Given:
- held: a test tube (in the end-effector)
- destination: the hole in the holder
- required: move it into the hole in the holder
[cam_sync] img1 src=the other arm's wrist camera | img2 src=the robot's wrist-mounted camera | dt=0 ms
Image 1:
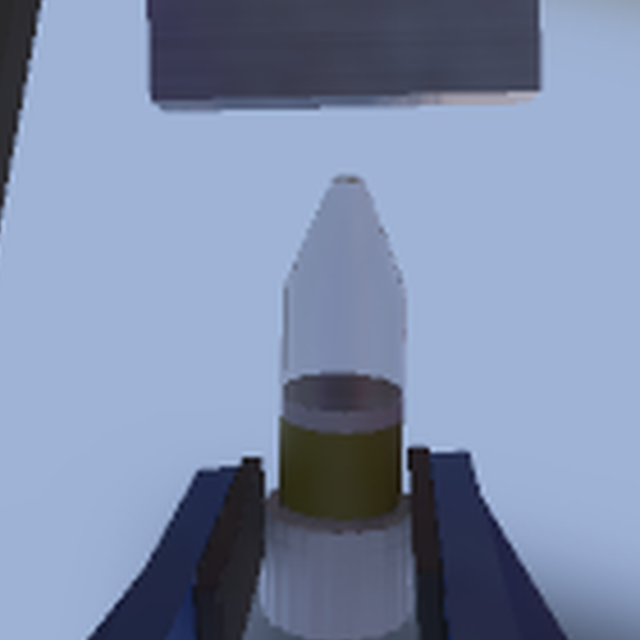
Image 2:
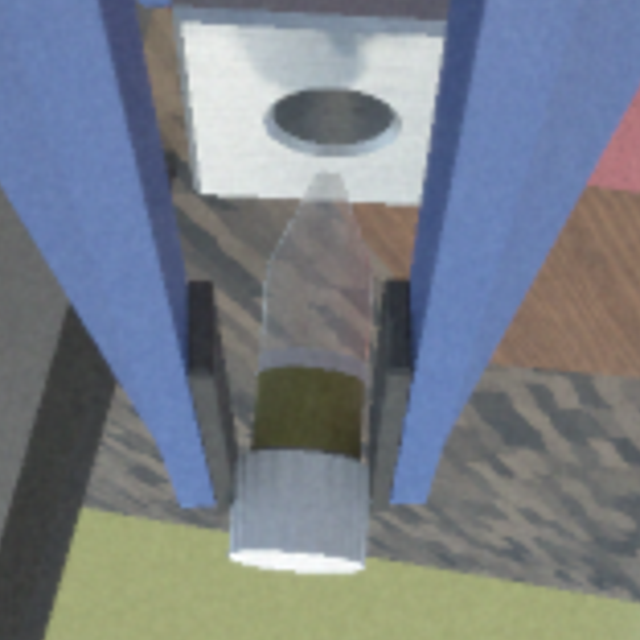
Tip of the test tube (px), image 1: (348, 178)
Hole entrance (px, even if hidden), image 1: (350, 93)
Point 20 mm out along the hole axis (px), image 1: (354, 280)
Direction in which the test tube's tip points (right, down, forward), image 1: [0.03, -0.99, -0.13]
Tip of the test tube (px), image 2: (328, 177)
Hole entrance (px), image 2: (332, 124)
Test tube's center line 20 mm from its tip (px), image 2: (315, 340)
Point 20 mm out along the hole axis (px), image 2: (328, 279)
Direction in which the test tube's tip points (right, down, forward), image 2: [0.08, -0.99, 0.08]
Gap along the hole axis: 8.7 mm
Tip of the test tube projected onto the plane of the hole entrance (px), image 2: (330, 109)
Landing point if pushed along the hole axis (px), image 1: (346, 95)

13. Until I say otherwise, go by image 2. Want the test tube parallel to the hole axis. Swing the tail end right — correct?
Yes

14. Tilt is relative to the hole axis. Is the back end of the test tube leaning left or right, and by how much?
Left, 3.0°

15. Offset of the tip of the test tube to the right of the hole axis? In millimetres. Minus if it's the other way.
-0.3

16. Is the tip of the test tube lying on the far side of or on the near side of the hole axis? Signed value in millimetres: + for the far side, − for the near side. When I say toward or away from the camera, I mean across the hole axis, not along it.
-3.6

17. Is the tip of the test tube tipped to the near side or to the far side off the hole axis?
Near side

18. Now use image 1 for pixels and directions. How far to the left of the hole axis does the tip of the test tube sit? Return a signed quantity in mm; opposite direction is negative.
0.4
